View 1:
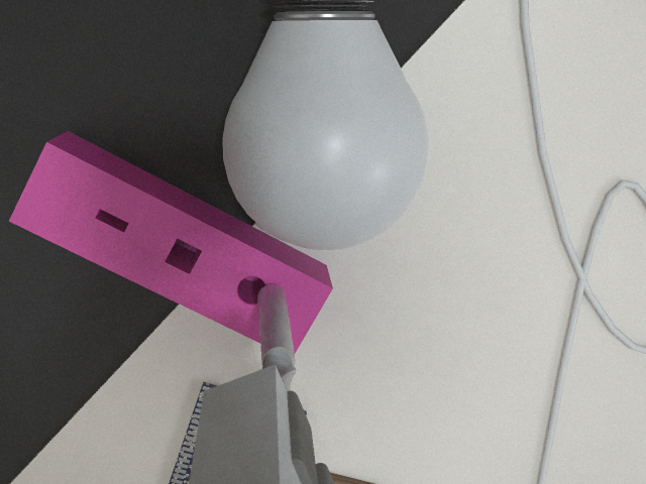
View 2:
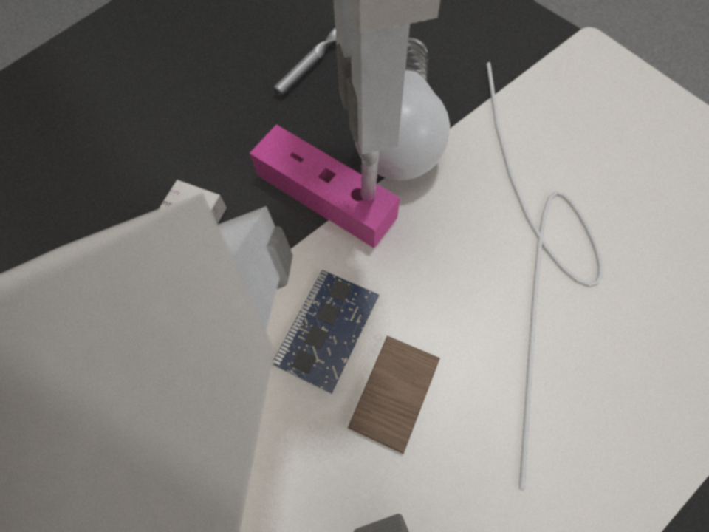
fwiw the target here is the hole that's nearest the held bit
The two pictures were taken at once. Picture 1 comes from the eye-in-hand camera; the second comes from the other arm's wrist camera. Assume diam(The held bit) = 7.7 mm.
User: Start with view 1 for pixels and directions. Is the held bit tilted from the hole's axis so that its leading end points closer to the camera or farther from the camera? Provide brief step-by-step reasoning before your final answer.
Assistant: If it were straight, the held bit would be seen about 19° from end-on
It's seen about 24° from end-on
Its tail end leans 24 - 19 = 5° farther from the camera, so its leading end points closer to the camera
So: closer
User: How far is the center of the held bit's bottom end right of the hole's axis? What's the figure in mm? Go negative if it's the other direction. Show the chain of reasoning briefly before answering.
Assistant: Leading end at (271, 296), hole at (252, 290)
Gap along the axis ≈ 1.9 mm
Pushed straight in, it lands at (271, 293)
Its miss has a component of 19.5 px right
Scale that way ≈ 3.63 px/mm
Offset = 19.5 / 3.63 = 5.4 mm
So: 5.4
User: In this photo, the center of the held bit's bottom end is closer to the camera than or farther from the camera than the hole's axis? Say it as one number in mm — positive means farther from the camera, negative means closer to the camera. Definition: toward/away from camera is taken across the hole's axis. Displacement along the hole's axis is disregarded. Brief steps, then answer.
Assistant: View 1: leading end at (271, 296), hole at (252, 290)
View 2: leading end at (368, 195), hole at (358, 194)
Let g be the gap along the axis, d the offset away from view 1's camera, and s the offset to the right in view 1
s ≈ 5.4 mm
In view 1 it looks 1.3 mm out along the axis: 0.32 g + 0.95 d - 0.04 s = 1.3
In view 2 it looks -0.5 mm out along the axis: 0.51 g - 0.85 d - 0.13 s = -0.5
Solving: g = 2.0 mm, d = 0.9 mm
So: 0.9
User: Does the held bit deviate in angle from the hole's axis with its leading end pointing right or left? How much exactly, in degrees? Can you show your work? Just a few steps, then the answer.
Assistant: Leading end at (271, 296)
30 mm back along its center line: (277, 347)
If it were straight, that would be at (273, 337)
The difference has a component of 4.2 px right
At about 4.21 px/mm, that's 4.2 / 4.21 = 1.0 mm
Its tail end leans asin(1.0 / 30) = 2° that way, so its leading end points left
So: 2 degrees left
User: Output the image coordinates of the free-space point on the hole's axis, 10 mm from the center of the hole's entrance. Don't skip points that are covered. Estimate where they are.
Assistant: (251, 302)
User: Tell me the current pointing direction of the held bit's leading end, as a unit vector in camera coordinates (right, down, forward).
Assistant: [-0.10, -0.34, 0.93]
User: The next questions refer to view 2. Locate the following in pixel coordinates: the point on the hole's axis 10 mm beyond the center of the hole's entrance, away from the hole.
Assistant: (358, 184)
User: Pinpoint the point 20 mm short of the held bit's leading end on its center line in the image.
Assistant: (369, 177)
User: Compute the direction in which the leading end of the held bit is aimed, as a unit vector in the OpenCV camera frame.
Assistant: [0.00, 0.30, 0.95]
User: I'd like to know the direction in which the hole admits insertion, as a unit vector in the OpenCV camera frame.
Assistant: [0.02, 0.39, 0.92]
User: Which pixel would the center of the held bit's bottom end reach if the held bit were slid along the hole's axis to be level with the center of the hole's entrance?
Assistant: (368, 196)
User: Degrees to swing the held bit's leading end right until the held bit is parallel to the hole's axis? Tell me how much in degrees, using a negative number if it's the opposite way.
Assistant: 1
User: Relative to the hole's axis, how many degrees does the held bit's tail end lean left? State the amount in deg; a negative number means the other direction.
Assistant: -1
